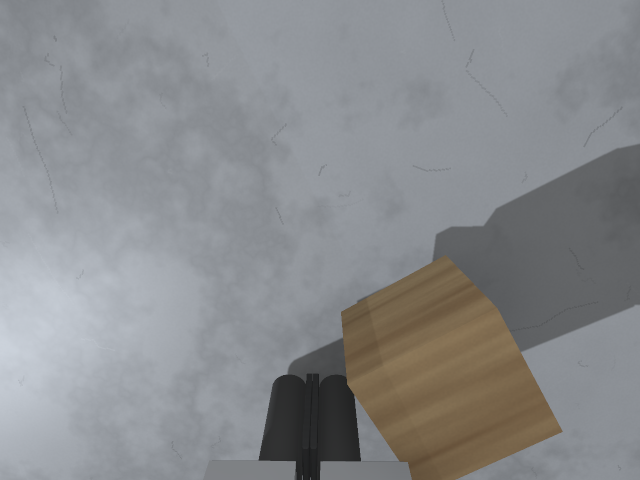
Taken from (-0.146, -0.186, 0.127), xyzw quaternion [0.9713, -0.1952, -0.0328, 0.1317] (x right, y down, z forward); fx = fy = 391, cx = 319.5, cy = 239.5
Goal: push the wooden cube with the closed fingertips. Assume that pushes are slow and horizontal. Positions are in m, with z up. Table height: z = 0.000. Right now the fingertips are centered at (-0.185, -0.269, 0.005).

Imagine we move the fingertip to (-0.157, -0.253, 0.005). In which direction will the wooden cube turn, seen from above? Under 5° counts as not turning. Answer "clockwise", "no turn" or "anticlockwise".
clockwise

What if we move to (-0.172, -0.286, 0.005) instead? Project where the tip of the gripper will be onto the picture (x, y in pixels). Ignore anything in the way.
(363, 416)
